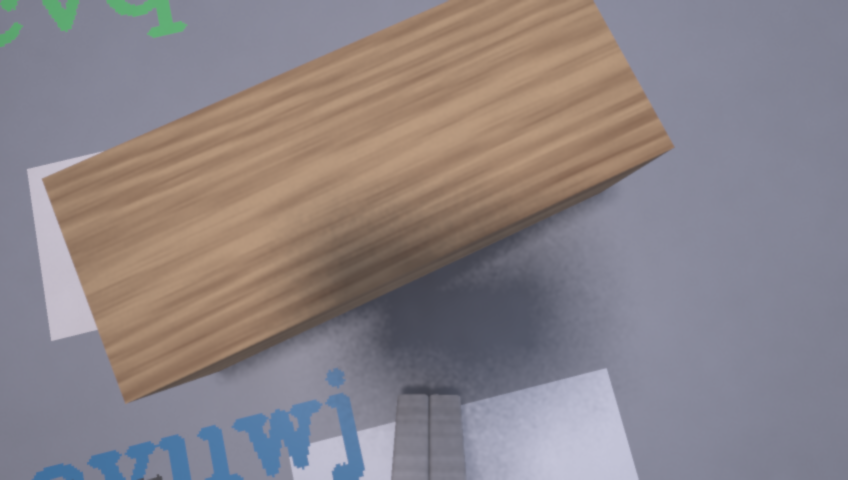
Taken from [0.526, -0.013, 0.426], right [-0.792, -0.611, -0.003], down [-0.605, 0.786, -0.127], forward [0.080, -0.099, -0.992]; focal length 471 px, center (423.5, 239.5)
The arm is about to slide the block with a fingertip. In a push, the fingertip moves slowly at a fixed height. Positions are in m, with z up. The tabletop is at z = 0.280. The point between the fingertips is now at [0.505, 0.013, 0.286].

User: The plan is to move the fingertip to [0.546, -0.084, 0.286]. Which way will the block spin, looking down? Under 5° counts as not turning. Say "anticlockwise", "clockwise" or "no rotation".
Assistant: anticlockwise
